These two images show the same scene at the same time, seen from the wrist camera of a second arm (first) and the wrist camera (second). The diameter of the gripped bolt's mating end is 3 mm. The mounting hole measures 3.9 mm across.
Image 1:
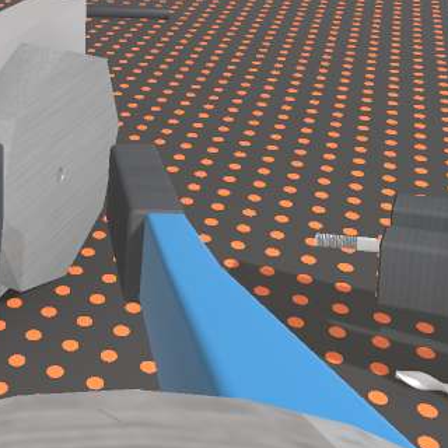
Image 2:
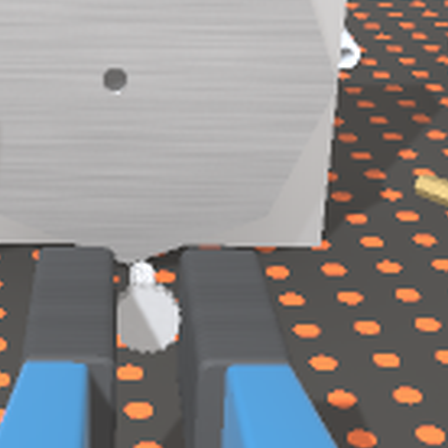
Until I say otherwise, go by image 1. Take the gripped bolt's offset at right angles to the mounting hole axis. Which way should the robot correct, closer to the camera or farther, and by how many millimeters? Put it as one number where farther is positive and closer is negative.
-3.4 mm
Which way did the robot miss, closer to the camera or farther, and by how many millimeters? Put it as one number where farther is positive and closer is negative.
+3.4 mm
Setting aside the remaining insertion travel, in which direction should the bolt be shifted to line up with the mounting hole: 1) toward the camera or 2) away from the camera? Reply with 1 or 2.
1
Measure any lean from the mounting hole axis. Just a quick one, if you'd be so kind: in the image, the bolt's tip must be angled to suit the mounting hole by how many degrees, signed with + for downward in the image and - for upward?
-9°
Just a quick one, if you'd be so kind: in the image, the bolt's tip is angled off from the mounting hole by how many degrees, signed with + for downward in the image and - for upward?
+9°
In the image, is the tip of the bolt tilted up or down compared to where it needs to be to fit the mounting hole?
down
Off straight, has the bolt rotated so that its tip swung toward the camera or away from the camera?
Away from the camera
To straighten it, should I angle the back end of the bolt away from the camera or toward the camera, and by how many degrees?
Away from the camera, 5 degrees
